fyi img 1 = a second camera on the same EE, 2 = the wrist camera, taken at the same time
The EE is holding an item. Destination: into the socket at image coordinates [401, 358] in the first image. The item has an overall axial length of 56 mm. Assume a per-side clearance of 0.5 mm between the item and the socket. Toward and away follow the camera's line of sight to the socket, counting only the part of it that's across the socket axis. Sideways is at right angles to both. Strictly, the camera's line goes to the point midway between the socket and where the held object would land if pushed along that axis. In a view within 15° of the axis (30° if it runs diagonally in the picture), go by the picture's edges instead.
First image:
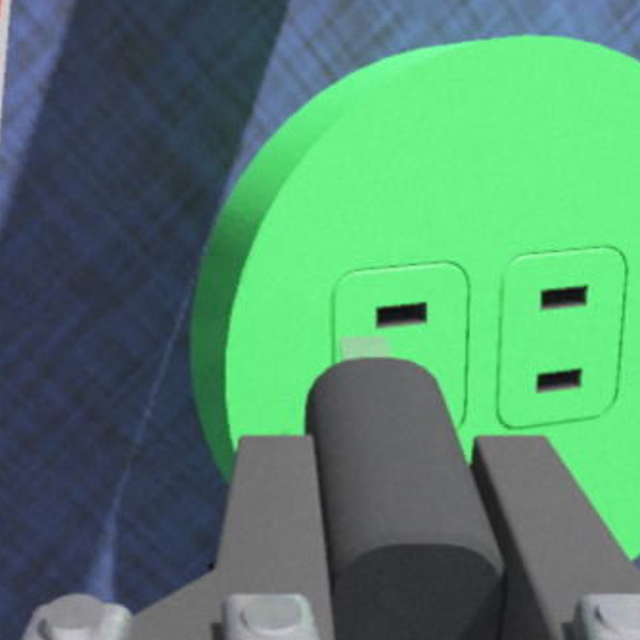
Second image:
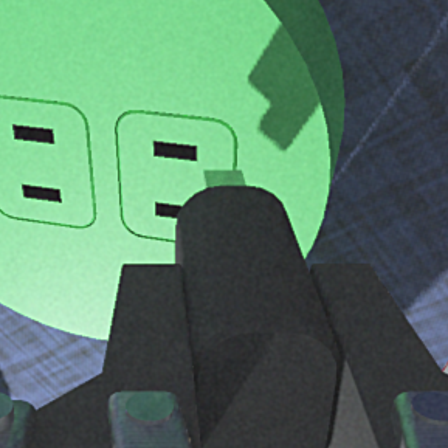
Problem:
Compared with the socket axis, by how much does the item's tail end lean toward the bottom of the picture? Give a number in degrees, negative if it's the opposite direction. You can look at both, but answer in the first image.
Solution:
18.2
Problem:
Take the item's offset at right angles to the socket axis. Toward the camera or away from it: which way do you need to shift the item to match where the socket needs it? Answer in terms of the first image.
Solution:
Away
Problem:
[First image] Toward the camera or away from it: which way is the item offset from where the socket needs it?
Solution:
Toward
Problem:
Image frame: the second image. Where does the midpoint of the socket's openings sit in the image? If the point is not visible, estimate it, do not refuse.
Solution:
[175, 182]
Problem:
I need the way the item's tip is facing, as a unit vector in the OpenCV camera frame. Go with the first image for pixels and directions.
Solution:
[0.00, -0.53, 0.85]
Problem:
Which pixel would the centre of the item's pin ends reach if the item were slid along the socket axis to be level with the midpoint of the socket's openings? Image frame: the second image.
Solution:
[229, 184]
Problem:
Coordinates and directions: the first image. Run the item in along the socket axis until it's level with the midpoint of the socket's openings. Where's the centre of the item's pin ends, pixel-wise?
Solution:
[339, 372]
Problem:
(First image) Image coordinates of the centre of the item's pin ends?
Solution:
[359, 383]
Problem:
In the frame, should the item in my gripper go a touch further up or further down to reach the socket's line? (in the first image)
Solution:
up
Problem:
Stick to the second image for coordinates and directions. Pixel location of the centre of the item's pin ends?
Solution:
[219, 208]
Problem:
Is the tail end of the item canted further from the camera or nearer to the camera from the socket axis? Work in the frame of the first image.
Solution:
nearer
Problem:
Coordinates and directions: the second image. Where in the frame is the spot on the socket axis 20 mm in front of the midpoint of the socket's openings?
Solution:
[144, 249]
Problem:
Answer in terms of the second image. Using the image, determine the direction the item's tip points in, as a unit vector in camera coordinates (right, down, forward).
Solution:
[0.00, -0.53, 0.85]
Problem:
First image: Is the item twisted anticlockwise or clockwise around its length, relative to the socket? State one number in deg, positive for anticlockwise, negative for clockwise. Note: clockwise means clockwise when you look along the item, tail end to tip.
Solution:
-1.1
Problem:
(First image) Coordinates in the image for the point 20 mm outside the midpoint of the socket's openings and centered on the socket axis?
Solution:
[466, 389]
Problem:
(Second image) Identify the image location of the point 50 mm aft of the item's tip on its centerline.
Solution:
[257, 379]
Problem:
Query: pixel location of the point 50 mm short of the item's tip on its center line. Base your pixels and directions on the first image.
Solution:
[404, 599]
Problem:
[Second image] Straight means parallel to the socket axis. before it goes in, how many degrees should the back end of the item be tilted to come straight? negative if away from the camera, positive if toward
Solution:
-16.3°
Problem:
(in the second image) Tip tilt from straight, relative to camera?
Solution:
16.3° away from the camera.
